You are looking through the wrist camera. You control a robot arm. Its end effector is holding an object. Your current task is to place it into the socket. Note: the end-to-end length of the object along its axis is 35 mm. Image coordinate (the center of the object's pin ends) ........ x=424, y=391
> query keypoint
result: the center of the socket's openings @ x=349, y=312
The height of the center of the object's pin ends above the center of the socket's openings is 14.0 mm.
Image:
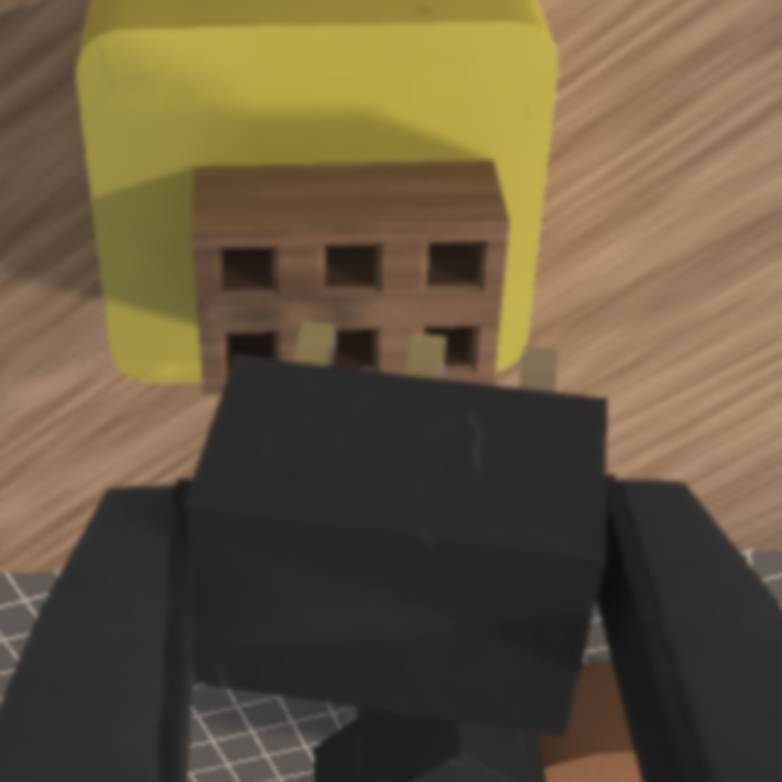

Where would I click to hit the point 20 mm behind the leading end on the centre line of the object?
x=403, y=513

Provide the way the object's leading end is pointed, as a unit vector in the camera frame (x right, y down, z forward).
[0.16, -0.63, 0.76]

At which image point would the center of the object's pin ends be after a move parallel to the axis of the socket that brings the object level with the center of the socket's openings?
x=413, y=317

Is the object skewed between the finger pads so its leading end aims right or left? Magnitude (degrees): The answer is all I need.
11° right

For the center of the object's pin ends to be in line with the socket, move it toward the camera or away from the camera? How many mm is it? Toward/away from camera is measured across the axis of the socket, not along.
1.8 mm toward

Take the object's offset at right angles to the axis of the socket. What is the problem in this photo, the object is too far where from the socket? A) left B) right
B

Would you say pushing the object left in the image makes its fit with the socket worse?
No

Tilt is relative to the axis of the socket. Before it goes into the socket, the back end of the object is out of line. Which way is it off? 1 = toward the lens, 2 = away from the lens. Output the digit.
1

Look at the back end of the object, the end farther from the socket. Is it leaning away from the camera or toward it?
Toward it

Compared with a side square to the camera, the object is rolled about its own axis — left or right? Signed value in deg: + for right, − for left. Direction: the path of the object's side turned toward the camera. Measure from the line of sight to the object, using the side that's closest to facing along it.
-4

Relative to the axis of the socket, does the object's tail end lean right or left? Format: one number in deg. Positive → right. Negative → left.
-11
